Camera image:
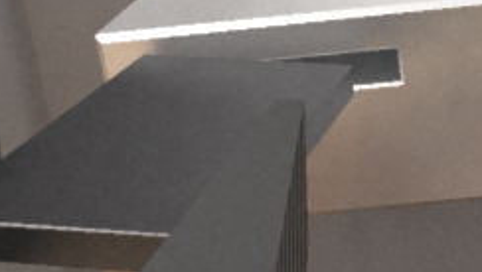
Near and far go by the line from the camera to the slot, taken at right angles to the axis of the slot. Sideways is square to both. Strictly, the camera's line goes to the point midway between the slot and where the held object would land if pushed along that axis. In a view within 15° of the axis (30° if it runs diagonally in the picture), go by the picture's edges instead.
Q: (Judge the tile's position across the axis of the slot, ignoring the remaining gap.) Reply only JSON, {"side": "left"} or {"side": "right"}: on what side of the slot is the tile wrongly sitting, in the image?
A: {"side": "left"}
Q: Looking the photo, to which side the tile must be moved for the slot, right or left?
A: Right
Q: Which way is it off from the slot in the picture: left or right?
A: Left
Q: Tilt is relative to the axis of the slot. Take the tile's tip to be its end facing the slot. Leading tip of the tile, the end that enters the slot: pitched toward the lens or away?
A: Toward the lens
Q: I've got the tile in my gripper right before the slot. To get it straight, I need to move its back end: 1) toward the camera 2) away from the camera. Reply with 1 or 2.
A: 1
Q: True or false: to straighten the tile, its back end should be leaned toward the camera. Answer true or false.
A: true
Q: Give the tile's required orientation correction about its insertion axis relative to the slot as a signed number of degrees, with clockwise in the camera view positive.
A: -7°
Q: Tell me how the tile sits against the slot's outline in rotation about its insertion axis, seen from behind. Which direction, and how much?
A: Clockwise, 7 degrees
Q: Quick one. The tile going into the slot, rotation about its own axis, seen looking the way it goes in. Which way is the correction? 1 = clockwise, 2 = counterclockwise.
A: 2
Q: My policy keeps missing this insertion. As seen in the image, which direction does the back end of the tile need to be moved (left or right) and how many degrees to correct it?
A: Right, 5 degrees
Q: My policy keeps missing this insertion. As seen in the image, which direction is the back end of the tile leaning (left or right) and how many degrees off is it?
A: Left, 5 degrees
